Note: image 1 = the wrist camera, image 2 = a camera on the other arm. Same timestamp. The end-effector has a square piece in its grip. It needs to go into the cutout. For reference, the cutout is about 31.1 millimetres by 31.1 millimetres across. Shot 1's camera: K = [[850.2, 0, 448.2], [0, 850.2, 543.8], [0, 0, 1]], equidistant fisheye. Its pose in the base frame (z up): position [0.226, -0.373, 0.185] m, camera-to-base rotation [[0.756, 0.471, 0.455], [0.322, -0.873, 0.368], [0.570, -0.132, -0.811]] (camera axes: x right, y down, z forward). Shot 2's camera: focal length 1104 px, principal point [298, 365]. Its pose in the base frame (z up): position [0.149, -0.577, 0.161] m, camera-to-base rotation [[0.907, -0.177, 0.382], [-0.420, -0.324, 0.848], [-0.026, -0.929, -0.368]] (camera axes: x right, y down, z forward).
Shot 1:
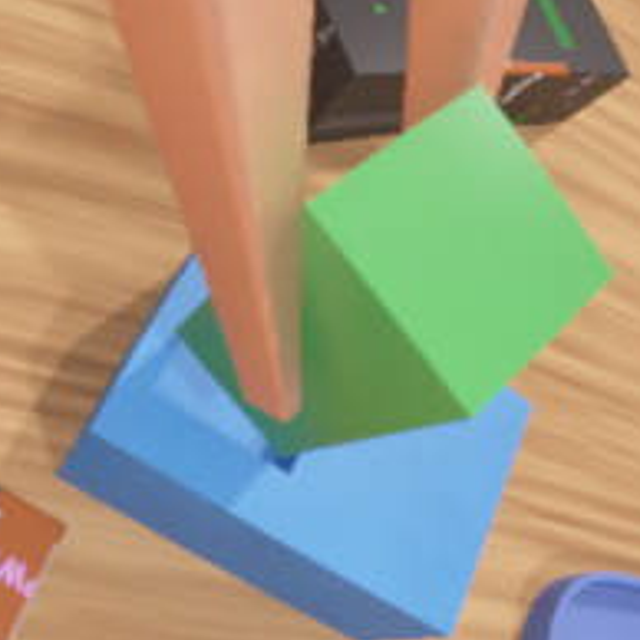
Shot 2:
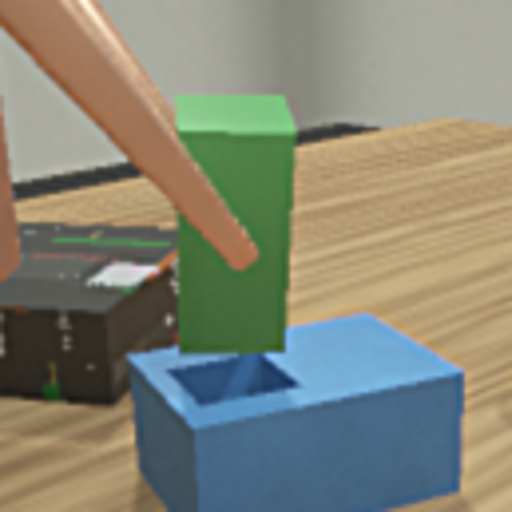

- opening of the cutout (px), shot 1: [256, 367]
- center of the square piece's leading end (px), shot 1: [286, 342]
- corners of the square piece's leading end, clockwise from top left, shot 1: [173, 330], [293, 233], [390, 355], [281, 457]
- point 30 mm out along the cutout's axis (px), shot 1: [326, 311]
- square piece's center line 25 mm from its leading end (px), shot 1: [341, 311]
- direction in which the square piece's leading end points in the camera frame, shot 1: [-0.50, -0.02, 0.86]
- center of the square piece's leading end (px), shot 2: [229, 328]
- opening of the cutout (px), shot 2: [232, 378]
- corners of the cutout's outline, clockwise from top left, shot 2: [164, 370], [260, 352], [303, 386], [200, 407]
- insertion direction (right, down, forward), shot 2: [0.03, 0.93, 0.37]
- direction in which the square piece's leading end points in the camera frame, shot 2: [-0.05, 0.86, 0.51]
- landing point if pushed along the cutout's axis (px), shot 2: [232, 379]
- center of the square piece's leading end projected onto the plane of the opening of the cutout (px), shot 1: [253, 369]
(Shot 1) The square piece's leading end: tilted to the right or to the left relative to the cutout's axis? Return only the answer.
right
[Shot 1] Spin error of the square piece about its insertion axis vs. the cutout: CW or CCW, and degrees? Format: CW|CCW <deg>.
CW 18
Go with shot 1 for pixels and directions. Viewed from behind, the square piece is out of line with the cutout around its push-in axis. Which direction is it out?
Clockwise
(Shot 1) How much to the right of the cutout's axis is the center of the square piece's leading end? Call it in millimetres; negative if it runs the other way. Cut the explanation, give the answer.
-0.6
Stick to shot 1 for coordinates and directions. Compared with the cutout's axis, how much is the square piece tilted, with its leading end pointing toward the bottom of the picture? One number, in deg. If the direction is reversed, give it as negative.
-9
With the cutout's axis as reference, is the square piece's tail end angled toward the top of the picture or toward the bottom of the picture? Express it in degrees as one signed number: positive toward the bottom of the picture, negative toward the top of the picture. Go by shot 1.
9
